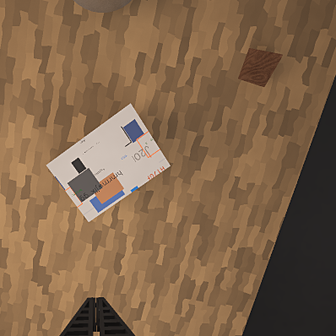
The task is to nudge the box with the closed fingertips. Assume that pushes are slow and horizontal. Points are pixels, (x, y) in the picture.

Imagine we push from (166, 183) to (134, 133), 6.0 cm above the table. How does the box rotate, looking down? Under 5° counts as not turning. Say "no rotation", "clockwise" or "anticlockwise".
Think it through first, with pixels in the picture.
In the picture, it goes mostly up.
The center of mass is at (106, 163).
The push's line passes right of the center of mass.
Pushing up, right of the center of mass, turns it counterclockwise.
Answer: anticlockwise
